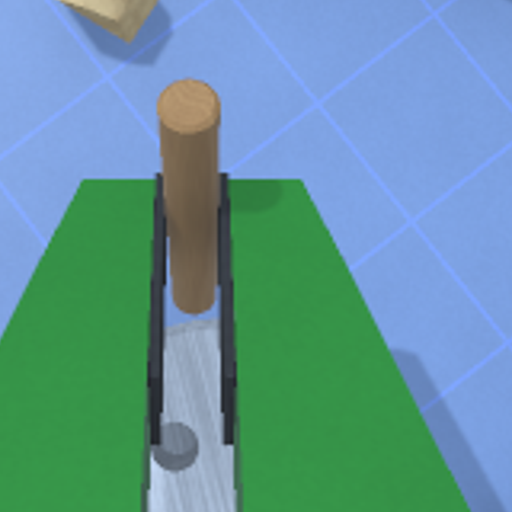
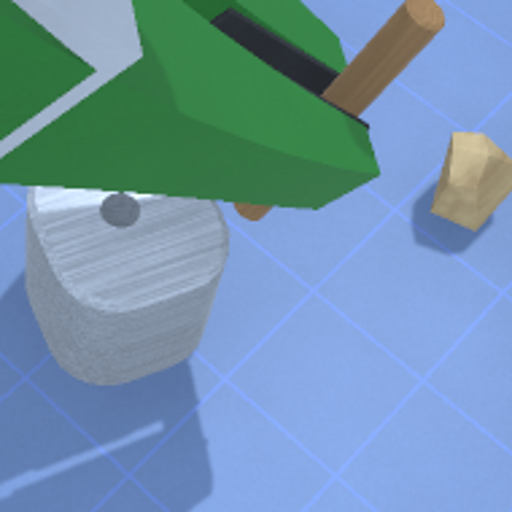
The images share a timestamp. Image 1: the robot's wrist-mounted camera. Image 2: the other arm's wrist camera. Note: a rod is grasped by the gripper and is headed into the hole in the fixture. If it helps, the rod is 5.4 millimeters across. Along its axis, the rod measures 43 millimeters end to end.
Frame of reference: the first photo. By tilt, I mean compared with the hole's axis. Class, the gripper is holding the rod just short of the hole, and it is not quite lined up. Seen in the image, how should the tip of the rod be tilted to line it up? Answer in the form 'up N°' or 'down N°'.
up 20°
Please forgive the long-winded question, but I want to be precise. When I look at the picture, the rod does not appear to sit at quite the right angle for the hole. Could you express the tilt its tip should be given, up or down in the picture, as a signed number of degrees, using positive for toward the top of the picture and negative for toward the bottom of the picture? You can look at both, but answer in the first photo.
+20°
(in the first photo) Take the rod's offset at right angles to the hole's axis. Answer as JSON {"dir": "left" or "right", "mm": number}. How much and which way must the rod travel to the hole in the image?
{"dir": "left", "mm": 2}
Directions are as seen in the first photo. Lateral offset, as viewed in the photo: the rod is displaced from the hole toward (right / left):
Right
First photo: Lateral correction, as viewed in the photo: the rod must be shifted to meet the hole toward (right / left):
Left
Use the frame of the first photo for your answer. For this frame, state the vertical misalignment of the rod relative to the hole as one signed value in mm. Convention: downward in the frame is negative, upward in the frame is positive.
+18 mm
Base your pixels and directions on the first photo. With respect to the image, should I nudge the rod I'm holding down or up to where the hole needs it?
down
